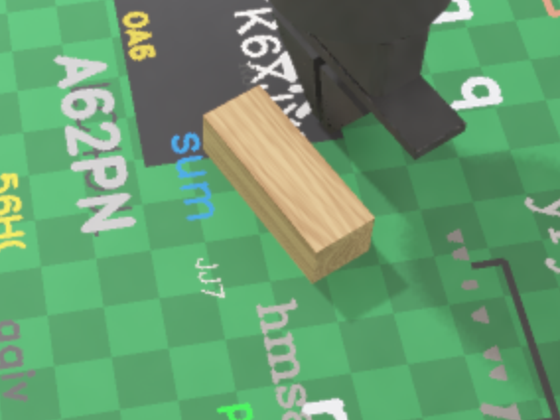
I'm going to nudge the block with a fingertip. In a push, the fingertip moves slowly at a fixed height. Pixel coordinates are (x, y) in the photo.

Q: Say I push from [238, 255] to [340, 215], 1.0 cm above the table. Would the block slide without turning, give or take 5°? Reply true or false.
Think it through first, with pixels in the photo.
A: In the photo, it goes mostly right.
The center of mass is at [285, 182].
The push's line passes below the center of mass.
Pushing right, below the center of mass, turns it counterclockwise.
Answer: false
